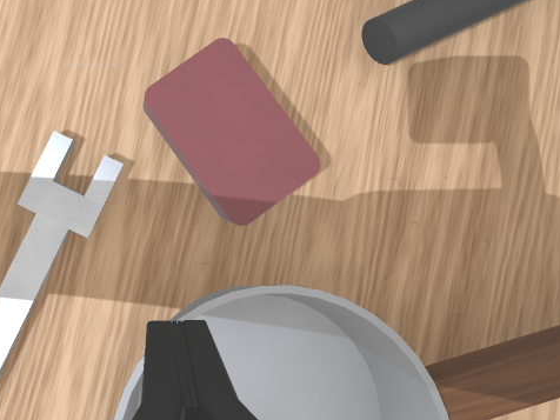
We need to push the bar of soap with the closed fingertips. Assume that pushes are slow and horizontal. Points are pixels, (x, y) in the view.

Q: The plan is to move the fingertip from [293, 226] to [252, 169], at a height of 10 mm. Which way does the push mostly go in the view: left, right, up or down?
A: up

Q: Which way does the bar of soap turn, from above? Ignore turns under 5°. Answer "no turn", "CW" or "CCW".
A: no turn
